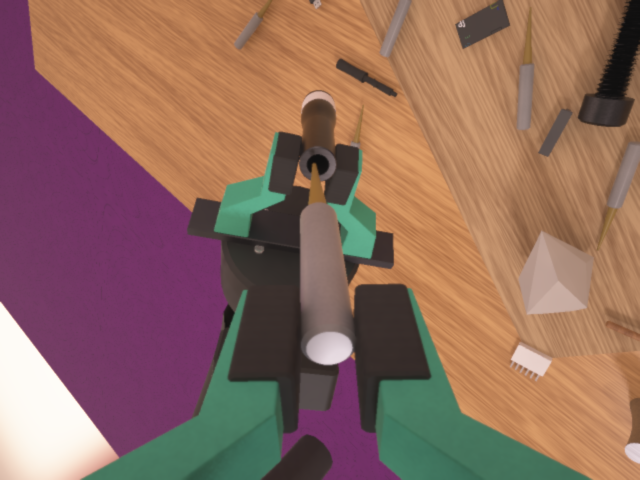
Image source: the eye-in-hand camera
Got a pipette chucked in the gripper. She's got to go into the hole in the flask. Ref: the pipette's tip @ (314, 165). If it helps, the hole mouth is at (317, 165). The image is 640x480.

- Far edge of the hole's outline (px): (317, 175)
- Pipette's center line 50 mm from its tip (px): (320, 235)
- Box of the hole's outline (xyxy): [306, 154, 329, 175]
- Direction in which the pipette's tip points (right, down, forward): [-0.04, -0.53, 0.85]
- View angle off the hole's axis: 22.4°
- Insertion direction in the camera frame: [0.00, -0.54, 0.84]
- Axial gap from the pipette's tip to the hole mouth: 4 mm
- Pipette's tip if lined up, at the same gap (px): (317, 168)
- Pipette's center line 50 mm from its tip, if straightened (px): (311, 237)
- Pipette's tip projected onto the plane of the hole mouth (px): (314, 161)
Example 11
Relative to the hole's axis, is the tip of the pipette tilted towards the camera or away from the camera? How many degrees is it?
Away, 0.7°
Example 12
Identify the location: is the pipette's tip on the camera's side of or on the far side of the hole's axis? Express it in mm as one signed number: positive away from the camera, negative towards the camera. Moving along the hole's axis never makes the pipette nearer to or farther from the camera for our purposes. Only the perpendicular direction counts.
-1
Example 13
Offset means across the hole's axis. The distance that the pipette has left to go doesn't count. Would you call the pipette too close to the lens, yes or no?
Yes
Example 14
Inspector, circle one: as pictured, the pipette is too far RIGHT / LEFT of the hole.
Left
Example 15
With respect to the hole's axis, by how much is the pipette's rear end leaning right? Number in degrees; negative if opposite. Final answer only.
2.5
